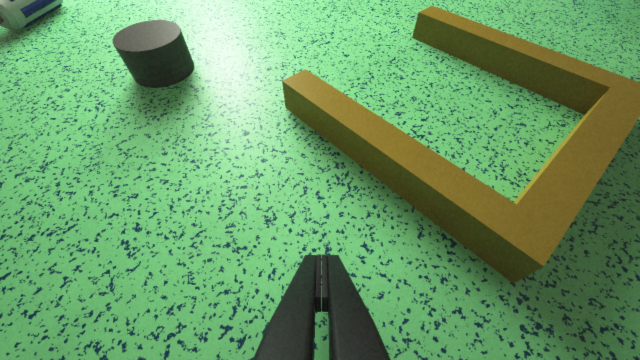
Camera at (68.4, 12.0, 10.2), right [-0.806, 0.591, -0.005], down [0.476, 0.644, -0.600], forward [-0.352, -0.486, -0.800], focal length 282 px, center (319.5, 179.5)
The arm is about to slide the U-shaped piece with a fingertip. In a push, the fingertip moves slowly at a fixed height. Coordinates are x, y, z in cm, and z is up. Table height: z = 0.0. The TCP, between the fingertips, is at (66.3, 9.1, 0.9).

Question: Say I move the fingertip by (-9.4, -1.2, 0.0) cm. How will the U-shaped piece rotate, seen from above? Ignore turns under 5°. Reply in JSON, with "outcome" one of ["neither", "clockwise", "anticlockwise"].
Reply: {"outcome": "neither"}

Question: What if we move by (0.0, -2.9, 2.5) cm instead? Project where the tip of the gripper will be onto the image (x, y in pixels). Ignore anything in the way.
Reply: (268, 161)

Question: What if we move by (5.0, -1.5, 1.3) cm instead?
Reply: (134, 306)

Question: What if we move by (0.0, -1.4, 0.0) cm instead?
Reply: (299, 230)

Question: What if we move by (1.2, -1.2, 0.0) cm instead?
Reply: (272, 252)

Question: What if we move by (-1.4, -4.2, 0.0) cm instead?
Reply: (290, 164)
